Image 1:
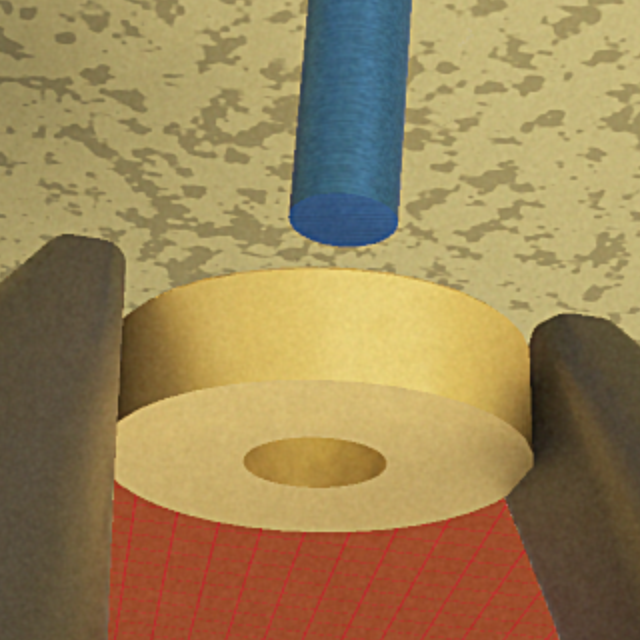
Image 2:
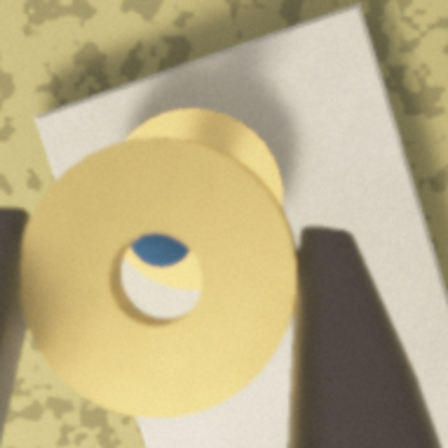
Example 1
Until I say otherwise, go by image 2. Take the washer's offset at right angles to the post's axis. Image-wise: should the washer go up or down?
Up

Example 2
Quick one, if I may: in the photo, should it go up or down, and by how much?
Up, 3 mm

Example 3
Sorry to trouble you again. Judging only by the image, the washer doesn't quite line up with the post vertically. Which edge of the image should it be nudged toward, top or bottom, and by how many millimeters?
Top, 3 mm

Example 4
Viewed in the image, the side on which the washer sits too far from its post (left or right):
Right

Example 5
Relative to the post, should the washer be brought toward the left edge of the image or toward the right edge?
It should be brought toward the left edge.

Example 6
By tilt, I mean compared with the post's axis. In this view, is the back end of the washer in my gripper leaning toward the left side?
Yes
